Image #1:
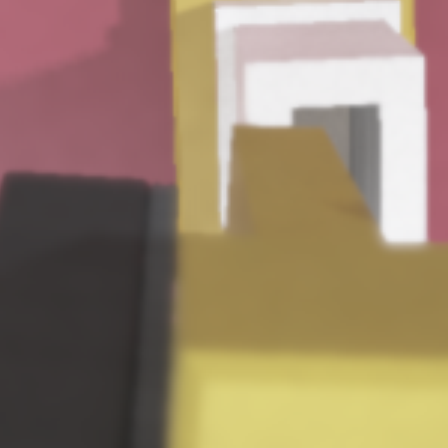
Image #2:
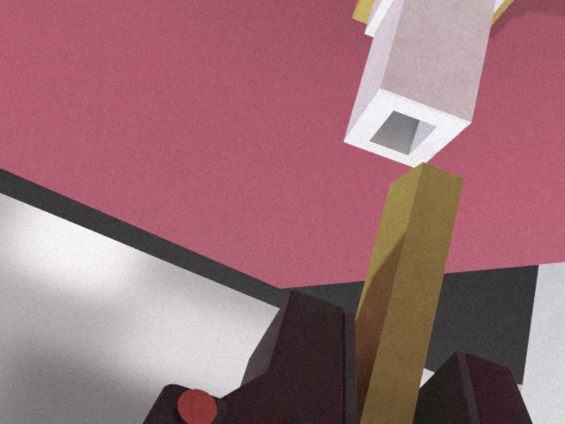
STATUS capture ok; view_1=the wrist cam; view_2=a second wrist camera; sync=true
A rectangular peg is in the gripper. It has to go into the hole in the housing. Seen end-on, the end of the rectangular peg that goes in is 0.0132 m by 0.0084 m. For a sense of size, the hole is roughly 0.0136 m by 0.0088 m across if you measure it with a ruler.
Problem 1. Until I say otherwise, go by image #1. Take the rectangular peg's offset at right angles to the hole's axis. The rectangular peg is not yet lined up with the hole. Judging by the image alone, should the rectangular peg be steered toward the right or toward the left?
Toward the right

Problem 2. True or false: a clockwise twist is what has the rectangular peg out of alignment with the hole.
True

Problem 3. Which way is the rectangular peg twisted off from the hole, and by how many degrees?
Clockwise, 5.1°

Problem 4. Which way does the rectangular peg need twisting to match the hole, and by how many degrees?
Counterclockwise, 5.1°
